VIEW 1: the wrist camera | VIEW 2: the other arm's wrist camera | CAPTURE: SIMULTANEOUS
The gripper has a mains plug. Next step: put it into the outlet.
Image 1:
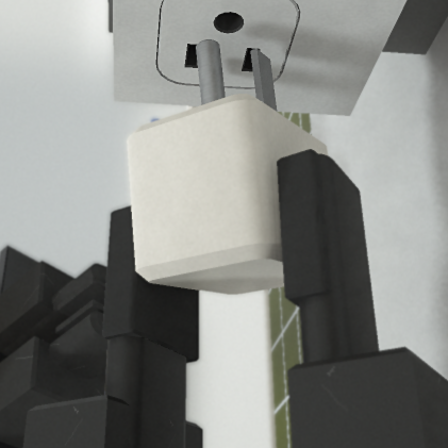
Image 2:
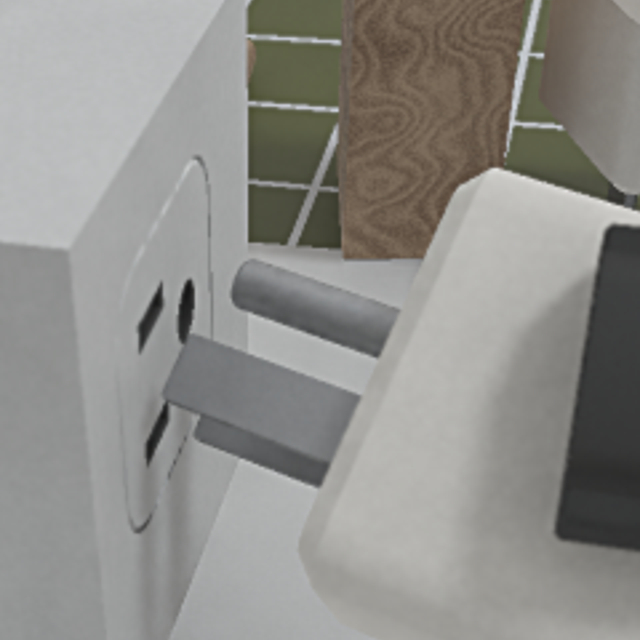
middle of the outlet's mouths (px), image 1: (224, 42)
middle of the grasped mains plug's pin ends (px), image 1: (221, 54)
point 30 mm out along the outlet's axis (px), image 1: (227, 163)
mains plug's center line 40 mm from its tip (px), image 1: (242, 242)
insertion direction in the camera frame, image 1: [0.00, -0.88, 0.47]
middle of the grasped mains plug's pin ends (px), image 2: (213, 338)
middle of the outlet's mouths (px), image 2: (169, 345)
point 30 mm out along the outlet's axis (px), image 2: (496, 385)
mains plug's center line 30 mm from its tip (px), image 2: (522, 452)
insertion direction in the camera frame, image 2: [-0.96, -0.16, 0.24]
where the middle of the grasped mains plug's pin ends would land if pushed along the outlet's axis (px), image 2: (171, 333)
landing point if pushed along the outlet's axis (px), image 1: (221, 39)
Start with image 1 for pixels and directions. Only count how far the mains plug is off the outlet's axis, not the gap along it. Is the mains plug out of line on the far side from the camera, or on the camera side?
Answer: On the camera side, 0.9 mm.
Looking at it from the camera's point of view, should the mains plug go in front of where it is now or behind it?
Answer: behind
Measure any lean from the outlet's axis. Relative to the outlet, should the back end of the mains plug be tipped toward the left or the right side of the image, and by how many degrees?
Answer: Toward the left side, 5 degrees
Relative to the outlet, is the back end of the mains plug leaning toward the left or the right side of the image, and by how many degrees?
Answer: Toward the right side, 5 degrees
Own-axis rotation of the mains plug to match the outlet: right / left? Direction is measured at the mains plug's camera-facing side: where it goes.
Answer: right
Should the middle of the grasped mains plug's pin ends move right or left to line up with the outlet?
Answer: right
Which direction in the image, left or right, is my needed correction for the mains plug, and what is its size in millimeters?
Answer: Right, 0.7 mm
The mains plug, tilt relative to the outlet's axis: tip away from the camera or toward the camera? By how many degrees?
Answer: toward, 13 degrees
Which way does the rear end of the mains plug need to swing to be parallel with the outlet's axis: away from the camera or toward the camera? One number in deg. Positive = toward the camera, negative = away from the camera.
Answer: 13
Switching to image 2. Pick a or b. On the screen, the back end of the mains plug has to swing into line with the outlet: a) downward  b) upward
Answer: b
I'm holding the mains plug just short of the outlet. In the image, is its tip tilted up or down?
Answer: Up
